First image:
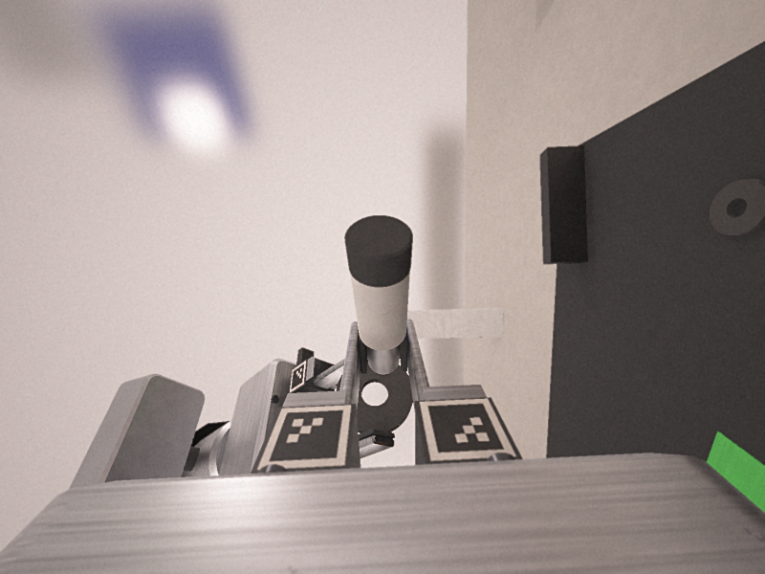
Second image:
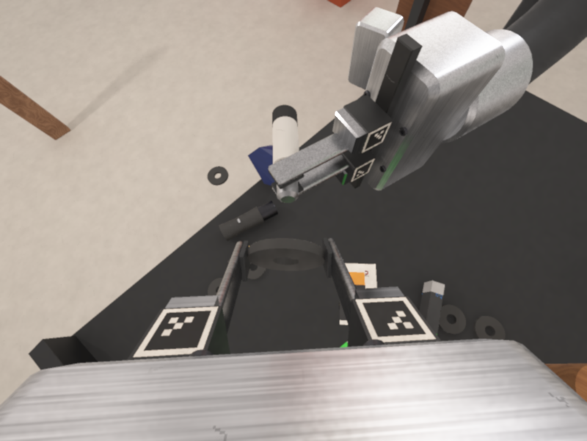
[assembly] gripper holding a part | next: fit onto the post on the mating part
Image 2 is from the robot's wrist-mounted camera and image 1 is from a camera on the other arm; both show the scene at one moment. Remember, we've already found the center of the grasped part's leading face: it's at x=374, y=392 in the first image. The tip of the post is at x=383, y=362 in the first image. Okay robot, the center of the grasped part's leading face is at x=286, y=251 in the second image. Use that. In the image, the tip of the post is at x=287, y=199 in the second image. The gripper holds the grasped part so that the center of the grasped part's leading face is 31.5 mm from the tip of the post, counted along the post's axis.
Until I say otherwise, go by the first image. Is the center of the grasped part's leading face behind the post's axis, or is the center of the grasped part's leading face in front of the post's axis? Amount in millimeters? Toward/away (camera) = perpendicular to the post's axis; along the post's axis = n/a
behind, 1.7 mm

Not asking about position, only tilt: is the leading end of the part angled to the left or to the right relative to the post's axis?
right

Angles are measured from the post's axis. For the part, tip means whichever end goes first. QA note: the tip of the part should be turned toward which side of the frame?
Left

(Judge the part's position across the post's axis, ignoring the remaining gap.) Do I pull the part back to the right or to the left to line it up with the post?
right

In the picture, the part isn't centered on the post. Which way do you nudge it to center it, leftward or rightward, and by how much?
Rightward, 4.7 mm

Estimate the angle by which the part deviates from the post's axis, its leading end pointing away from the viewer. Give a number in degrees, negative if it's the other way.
-5

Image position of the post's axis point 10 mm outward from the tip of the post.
x=384, y=373

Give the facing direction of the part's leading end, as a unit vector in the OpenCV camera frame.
[0.04, -0.59, -0.80]

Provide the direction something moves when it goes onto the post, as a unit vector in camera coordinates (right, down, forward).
[-0.01, -0.65, -0.76]

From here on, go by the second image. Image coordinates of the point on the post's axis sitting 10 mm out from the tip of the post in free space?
x=288, y=215

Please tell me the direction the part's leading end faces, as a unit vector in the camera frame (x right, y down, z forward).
[0.03, -0.91, 0.42]

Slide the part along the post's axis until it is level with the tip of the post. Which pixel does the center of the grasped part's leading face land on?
x=284, y=195

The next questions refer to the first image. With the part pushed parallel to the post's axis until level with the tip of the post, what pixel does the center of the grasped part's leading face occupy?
x=371, y=359

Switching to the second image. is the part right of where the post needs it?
no

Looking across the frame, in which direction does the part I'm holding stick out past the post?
To the left.
